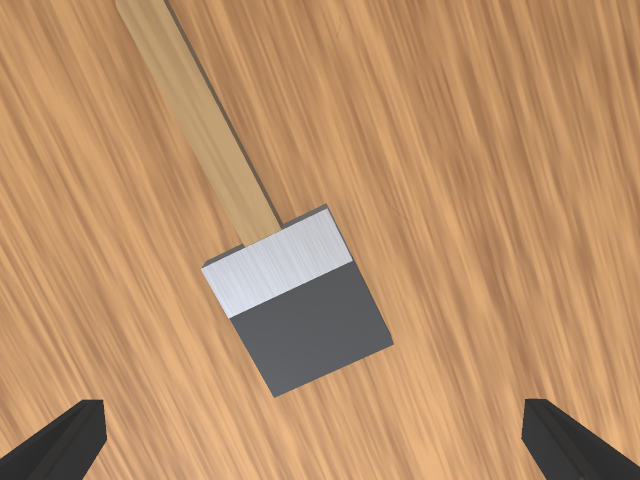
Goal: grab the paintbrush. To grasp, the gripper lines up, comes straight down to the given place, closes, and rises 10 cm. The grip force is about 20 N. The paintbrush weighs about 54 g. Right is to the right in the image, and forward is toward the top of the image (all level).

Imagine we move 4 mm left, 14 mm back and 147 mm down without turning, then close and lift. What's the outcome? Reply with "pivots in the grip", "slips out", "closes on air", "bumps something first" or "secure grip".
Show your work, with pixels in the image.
Open fingertips: (220, 267) and (393, 267)
Their height above the table: 6 mm
Way in: a finger hits the paintbrush at (216, 262).
Answer: bumps something first
